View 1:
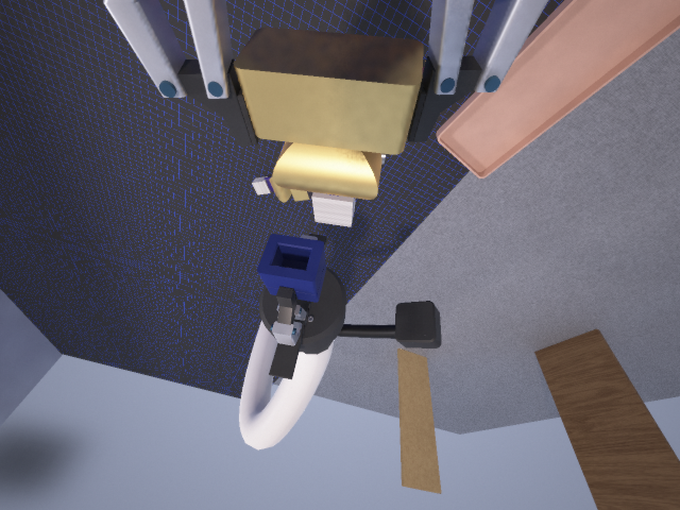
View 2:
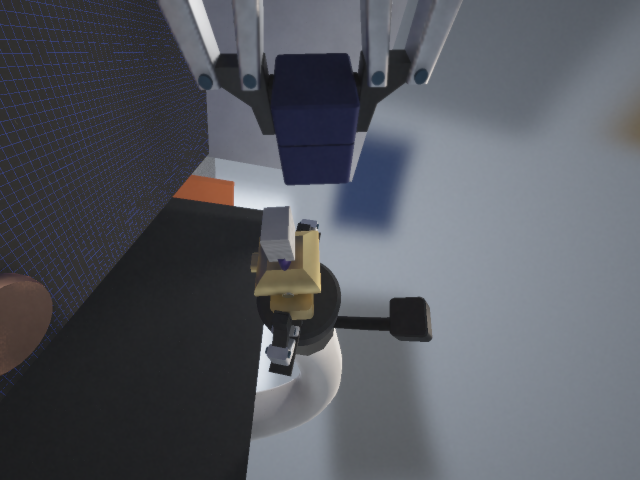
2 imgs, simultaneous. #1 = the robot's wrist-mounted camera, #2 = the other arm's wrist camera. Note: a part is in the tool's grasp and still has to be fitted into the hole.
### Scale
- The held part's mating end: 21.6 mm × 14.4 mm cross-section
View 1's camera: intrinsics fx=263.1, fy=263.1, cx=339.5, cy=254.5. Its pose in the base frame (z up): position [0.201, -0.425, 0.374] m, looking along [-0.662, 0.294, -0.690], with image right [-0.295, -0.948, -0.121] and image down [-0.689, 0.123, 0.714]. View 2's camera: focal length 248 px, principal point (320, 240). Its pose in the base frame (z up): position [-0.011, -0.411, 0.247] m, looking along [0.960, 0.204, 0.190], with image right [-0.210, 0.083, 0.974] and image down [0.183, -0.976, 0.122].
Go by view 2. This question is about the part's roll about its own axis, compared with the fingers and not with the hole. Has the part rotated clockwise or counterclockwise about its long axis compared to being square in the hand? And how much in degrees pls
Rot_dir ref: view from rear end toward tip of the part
Clockwise, 12 deg
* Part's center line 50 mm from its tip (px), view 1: (333, 145)

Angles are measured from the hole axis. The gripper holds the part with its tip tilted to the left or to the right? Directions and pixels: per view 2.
The tip is tilted to the left.

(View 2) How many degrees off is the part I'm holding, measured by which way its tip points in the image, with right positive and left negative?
-2°
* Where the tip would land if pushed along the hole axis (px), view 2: (268, 196)
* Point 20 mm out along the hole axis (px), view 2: (316, 184)

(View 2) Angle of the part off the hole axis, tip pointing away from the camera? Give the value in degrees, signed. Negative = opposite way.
0

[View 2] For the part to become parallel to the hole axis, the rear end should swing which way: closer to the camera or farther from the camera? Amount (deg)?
0 deg
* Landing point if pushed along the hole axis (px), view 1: (335, 234)

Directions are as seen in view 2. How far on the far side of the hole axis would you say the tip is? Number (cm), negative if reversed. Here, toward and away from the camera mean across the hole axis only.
-2.21

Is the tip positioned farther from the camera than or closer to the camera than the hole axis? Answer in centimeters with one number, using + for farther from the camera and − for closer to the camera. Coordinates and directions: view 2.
-2.21
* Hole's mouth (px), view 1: (291, 256)
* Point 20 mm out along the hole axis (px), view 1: (286, 238)
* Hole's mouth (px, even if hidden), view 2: (315, 156)
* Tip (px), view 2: (275, 222)
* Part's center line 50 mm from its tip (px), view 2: (289, 264)
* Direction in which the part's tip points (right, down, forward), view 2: [-0.04, -0.51, -0.86]
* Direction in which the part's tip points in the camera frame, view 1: [0.00, 0.48, 0.88]

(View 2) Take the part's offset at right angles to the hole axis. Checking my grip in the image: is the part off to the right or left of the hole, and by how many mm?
Left, 24.1 mm

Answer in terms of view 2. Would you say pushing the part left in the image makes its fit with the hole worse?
Yes
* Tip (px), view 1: (335, 215)

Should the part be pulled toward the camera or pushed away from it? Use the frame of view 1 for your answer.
pulled
